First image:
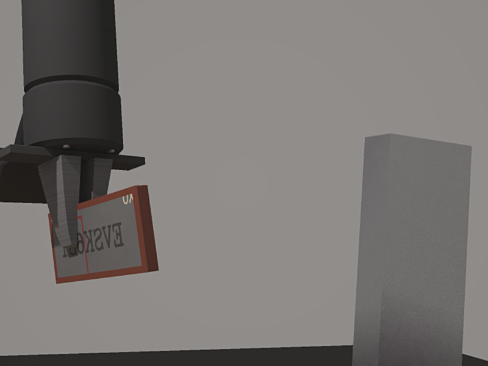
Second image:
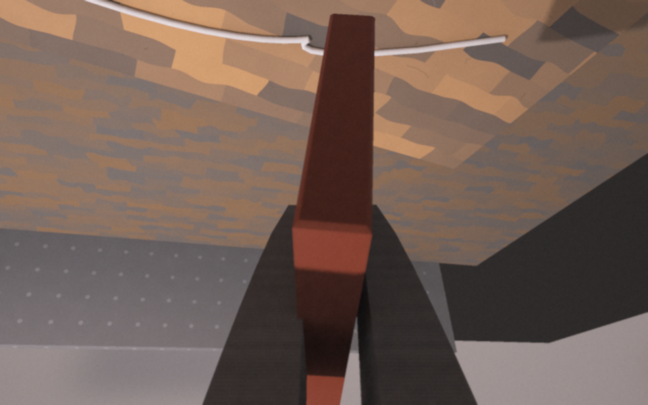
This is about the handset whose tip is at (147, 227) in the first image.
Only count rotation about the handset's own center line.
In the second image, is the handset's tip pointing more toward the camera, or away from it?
Away
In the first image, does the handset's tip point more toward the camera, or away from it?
Toward
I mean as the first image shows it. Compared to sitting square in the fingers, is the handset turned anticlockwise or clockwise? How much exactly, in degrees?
Anticlockwise, 5°
